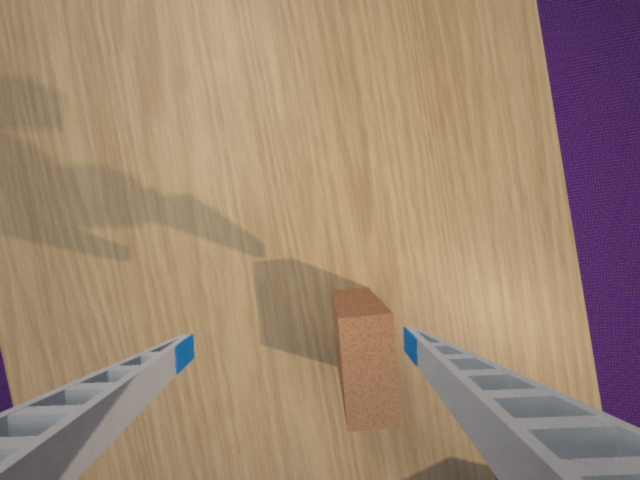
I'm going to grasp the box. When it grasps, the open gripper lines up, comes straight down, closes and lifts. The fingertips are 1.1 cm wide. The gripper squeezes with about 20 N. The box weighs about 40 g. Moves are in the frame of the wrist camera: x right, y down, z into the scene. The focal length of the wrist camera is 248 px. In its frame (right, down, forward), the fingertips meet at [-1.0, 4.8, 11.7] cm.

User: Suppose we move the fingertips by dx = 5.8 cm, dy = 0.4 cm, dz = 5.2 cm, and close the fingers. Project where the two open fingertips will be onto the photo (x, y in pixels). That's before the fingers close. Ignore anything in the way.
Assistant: [318, 319] and [462, 314]

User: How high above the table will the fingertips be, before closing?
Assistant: 4.8 cm

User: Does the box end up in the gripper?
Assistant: Yes.

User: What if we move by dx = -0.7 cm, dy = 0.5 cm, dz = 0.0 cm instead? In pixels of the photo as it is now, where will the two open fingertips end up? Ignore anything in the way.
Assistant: [179, 355] and [388, 348]

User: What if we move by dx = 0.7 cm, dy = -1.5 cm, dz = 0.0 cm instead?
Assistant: [209, 313] and [418, 306]
